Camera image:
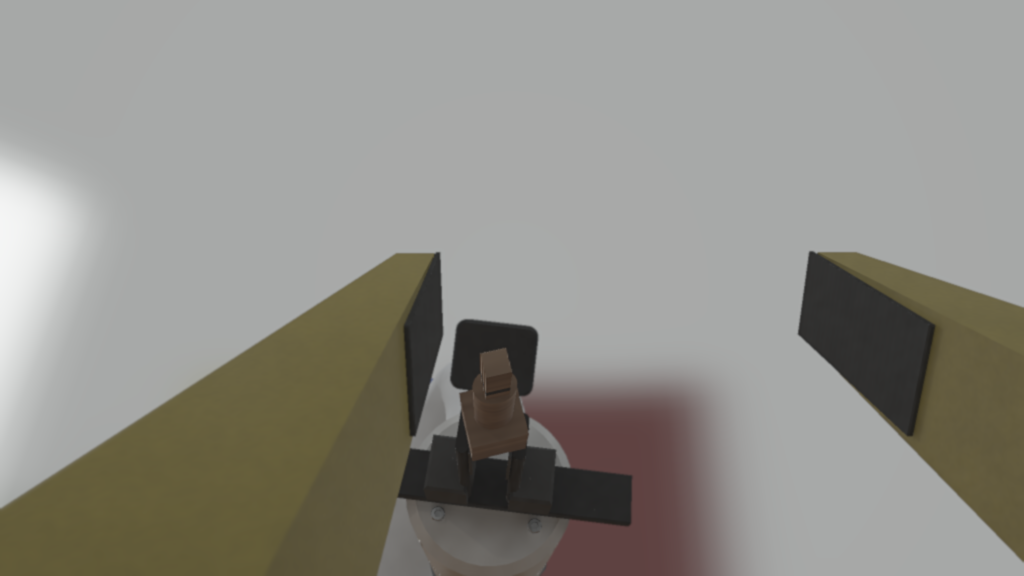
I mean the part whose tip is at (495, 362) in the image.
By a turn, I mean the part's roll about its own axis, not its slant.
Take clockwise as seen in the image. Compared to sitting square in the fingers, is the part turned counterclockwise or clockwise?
Counterclockwise

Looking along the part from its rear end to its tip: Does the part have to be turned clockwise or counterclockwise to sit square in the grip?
Counterclockwise

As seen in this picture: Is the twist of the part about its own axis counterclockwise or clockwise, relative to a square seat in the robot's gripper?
Counterclockwise
